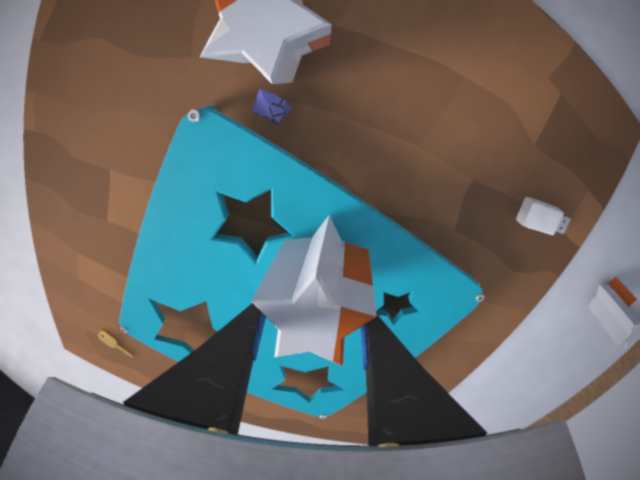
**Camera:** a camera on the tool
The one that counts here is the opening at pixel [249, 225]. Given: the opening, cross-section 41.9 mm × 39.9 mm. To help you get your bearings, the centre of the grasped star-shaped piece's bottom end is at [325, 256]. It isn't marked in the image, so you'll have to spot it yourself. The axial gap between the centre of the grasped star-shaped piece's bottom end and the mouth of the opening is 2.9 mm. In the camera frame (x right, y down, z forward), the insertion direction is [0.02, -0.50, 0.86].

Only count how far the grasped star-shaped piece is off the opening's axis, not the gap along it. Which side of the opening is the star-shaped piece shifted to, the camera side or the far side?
The far side, 5.7 mm.
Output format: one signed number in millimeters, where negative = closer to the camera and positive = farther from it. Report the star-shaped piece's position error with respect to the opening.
5.7
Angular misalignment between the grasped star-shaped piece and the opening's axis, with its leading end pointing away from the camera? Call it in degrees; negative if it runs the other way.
7
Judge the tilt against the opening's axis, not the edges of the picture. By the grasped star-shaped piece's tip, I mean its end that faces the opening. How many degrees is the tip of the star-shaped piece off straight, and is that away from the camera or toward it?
7°, away from the camera
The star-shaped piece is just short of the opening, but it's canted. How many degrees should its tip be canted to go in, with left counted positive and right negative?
+6°
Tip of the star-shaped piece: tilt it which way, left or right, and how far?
6° to the left
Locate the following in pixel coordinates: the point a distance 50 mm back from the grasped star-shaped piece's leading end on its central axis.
[313, 315]
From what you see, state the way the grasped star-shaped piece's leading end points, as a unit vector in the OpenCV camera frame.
[0.10, -0.37, 0.92]
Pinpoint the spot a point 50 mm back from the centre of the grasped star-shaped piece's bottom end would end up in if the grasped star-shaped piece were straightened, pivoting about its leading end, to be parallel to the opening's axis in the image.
[324, 331]
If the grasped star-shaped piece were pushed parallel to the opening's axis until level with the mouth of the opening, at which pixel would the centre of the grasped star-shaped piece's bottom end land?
[325, 252]
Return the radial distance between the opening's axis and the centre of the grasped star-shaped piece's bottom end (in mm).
40.3 mm
